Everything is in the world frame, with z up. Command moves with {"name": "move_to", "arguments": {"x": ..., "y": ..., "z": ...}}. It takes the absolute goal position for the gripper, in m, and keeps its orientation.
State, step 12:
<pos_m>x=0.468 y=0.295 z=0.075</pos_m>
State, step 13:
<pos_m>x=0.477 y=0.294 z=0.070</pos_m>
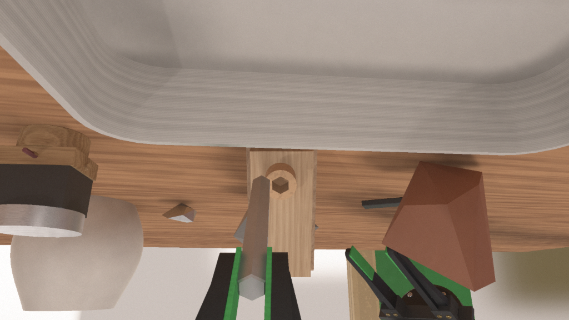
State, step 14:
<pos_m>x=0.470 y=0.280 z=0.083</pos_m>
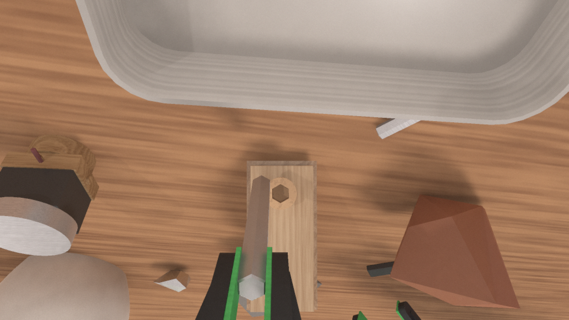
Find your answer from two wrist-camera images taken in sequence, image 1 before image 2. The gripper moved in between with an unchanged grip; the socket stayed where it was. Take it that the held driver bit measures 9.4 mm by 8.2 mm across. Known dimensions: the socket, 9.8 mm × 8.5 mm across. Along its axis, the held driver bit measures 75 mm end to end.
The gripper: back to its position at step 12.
{"name": "move_to", "arguments": {"x": 0.468, "y": 0.295, "z": 0.075}}
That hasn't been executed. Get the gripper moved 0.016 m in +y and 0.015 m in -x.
{"name": "move_to", "arguments": {"x": 0.455, "y": 0.296, "z": 0.083}}
